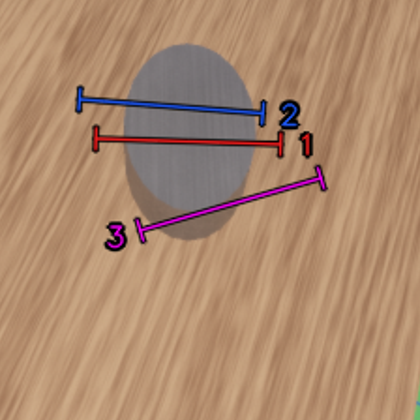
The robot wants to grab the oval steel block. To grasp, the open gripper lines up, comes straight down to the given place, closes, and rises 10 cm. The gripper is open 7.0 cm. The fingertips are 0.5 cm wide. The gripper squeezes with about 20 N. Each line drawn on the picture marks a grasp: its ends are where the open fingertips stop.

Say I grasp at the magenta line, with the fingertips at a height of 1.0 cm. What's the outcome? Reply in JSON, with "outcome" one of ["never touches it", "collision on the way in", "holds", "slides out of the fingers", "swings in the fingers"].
{"outcome": "slides out of the fingers"}
